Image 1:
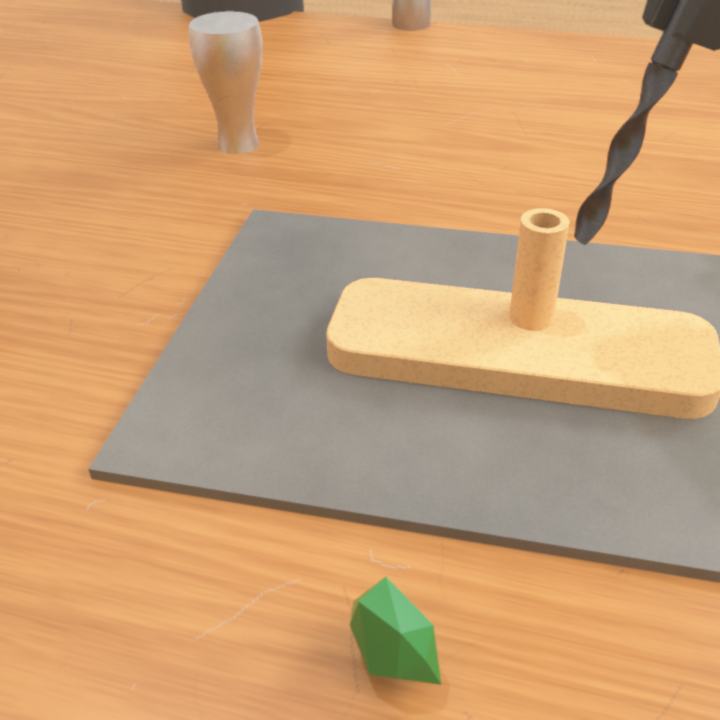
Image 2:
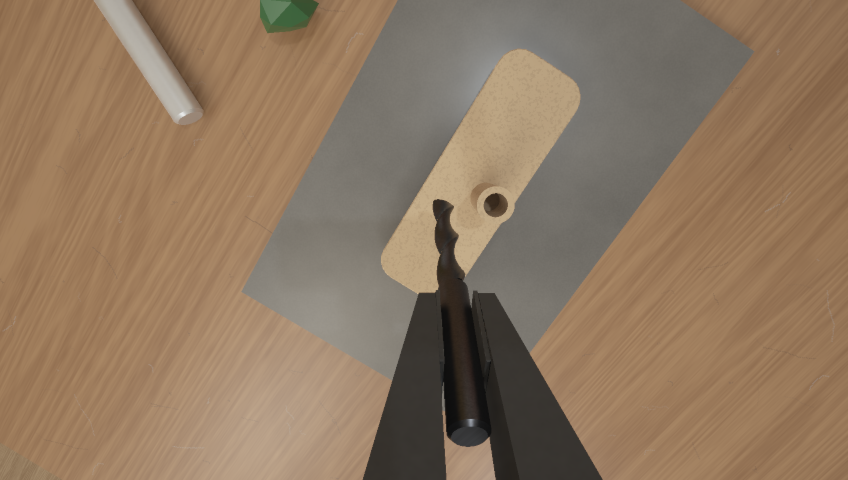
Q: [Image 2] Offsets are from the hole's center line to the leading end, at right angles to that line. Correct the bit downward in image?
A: Yes

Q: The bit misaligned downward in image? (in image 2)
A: No

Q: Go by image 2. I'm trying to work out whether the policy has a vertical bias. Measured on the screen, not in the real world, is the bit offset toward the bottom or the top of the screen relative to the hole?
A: Top

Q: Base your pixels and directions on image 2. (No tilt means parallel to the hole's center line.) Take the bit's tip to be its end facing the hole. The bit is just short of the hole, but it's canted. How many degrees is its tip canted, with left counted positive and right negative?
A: +3.3°

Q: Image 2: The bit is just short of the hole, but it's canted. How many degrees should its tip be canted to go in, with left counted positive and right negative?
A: -3.3°

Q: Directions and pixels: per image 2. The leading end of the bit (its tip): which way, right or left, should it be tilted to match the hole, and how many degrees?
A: Right, 3.3°

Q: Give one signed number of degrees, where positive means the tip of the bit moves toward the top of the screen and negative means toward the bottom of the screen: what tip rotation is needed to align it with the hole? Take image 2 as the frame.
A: -21.5

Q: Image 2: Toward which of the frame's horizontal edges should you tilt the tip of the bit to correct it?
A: Toward the bottom edge

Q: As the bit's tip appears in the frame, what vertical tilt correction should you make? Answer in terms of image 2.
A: Tip tilted down

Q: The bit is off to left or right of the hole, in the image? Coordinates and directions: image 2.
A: Left

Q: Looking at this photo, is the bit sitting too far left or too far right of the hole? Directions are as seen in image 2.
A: It's sitting too far left.

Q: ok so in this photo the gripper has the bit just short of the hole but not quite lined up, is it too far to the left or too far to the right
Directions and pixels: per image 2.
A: too far to the left
